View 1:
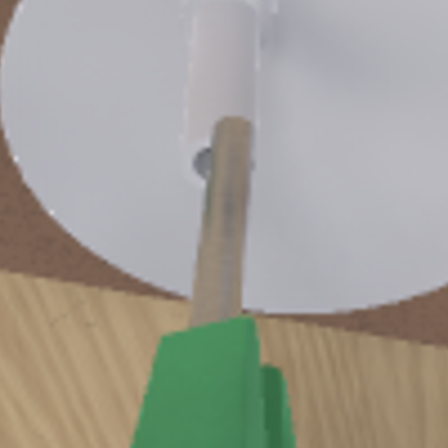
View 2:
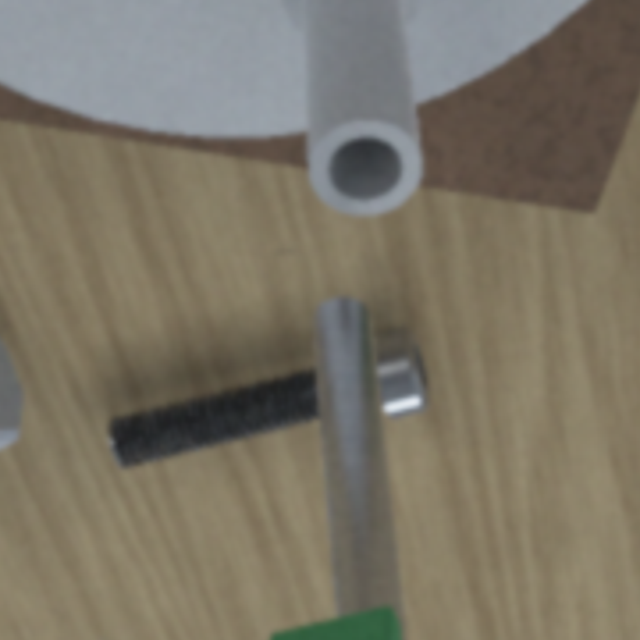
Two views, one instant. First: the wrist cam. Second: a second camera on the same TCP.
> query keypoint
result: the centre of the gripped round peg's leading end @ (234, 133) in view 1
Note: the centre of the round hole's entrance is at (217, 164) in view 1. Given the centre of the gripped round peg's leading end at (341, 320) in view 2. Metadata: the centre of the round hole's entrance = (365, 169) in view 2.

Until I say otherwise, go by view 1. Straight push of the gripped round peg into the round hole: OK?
Not yet. Swing the gripped round peg's rear end 3° away from the viewer, pivoting on its tip. Move the gripped round peg 1.9 mm to the left and 11.5 mm away from the viewer. Then guide it straight in.
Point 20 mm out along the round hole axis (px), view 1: (209, 278)
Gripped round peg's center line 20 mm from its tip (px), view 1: (222, 247)
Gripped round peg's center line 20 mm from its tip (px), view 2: (357, 486)
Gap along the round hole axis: 6.3 mm
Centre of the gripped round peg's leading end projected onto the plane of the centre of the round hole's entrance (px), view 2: (339, 275)
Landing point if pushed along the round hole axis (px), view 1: (236, 98)
